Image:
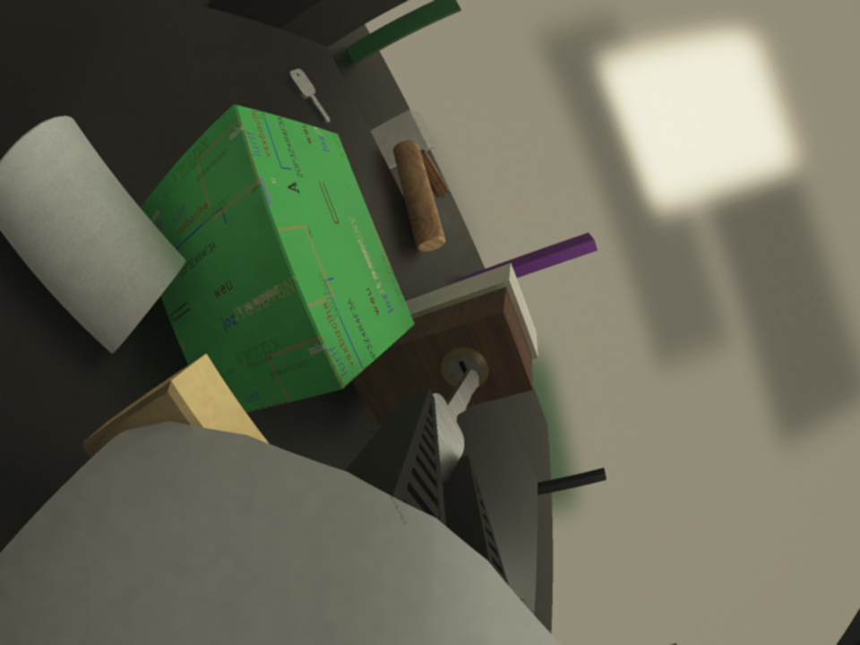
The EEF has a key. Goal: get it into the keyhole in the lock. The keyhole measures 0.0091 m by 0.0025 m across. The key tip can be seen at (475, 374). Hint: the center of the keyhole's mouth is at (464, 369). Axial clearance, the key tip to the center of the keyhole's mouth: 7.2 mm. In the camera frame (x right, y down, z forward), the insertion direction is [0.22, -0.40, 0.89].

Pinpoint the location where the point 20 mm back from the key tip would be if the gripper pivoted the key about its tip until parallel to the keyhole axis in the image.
(468, 402)

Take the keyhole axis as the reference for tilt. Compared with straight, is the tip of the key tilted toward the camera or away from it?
The tip is tilted 5° toward the camera.

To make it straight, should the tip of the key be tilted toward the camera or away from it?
The tip should be tilted 5° away from the camera.

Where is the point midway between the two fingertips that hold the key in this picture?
(440, 432)

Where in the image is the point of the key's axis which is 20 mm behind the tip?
(458, 402)

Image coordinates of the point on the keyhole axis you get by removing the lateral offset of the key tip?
(462, 378)

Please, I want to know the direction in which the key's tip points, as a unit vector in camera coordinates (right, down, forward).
[0.41, -0.42, 0.81]

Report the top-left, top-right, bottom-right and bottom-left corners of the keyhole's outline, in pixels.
(458, 362), (463, 360), (470, 377), (465, 378)

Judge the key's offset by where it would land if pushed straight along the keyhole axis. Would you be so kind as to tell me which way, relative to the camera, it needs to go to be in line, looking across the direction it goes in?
Away from the camera

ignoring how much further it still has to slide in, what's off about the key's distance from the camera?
it's too close

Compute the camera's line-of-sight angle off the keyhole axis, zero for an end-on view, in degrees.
33

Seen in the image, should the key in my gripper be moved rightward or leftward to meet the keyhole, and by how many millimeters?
Leftward, 5.1 mm

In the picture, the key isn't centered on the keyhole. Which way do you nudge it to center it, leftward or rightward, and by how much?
Leftward, 5.1 mm

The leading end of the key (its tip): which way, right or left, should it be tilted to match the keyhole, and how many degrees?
Left, 11°

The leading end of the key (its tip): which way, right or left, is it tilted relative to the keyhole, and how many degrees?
Right, 11°

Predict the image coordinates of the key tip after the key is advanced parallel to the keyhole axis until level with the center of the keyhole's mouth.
(477, 365)
